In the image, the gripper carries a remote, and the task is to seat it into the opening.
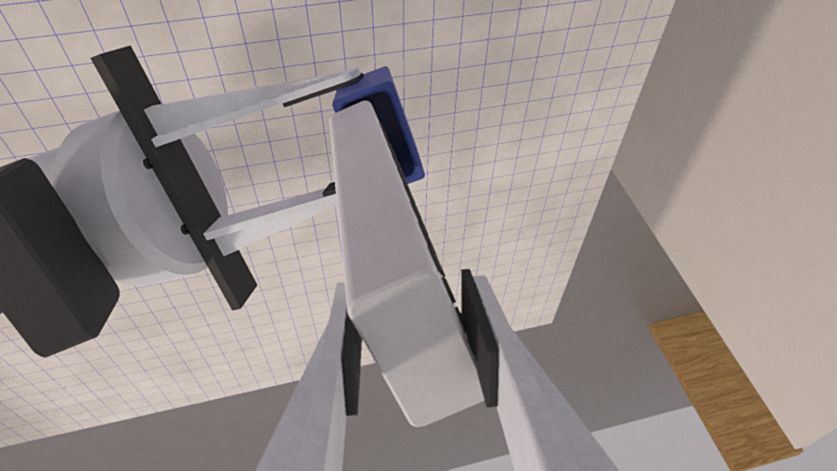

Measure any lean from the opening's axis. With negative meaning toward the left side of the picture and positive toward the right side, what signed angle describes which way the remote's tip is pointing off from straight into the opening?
-5°
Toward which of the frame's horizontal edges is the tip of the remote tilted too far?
Toward the top edge
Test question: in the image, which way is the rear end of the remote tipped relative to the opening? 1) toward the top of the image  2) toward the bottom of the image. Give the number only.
2
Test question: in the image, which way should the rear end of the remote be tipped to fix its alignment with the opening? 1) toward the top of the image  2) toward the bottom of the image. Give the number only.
1
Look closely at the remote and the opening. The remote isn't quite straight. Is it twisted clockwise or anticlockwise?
anticlockwise
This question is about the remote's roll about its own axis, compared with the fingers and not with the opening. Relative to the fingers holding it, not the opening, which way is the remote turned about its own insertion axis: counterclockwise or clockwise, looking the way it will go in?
Counterclockwise
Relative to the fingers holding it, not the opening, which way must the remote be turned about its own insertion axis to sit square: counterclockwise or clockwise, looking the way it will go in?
Clockwise
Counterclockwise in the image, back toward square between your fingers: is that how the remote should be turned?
No
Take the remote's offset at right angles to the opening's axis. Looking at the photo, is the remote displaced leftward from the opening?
Yes
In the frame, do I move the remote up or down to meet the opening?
up
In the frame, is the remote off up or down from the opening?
down
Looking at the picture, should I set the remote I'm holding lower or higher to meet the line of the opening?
higher
